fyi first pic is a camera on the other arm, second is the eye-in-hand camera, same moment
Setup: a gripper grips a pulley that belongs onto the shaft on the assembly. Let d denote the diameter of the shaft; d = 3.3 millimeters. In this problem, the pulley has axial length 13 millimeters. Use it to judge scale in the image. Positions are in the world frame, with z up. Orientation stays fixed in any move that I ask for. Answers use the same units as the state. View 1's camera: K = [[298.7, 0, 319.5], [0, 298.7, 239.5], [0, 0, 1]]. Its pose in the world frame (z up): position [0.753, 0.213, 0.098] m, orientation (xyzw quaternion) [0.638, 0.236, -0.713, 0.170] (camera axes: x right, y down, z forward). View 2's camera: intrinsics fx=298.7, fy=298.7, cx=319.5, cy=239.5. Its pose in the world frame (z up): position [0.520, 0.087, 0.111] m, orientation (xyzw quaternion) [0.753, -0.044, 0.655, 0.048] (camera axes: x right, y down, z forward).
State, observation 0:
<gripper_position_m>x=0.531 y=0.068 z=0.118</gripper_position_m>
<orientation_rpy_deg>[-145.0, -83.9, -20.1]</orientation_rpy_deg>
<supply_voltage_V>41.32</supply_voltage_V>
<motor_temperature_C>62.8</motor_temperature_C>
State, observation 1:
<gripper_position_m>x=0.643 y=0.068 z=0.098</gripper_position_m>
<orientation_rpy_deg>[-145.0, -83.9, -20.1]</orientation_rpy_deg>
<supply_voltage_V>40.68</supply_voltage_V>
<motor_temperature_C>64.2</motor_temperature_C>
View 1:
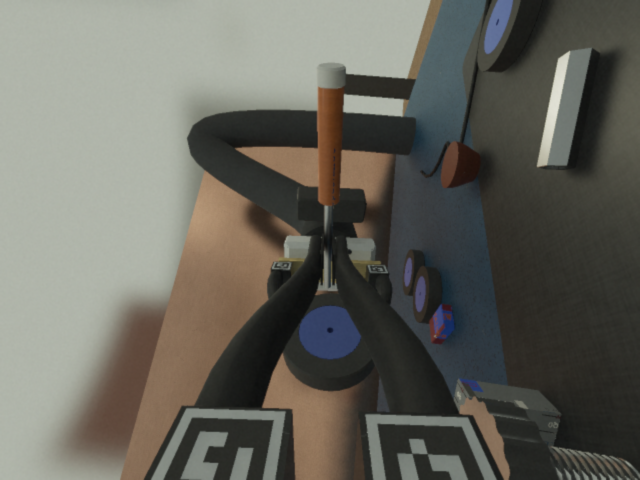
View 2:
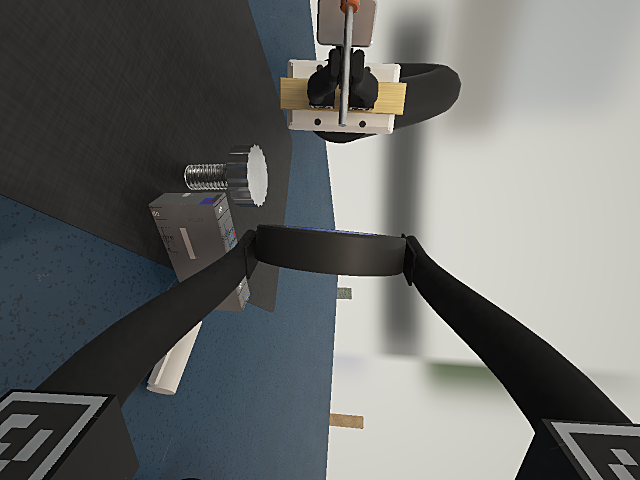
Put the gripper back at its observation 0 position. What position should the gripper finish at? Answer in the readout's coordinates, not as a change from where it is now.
x=0.531 y=0.068 z=0.118
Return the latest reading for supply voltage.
40.68 V
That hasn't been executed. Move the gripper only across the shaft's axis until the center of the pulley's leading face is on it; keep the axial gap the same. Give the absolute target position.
x=0.647 y=0.067 z=0.099
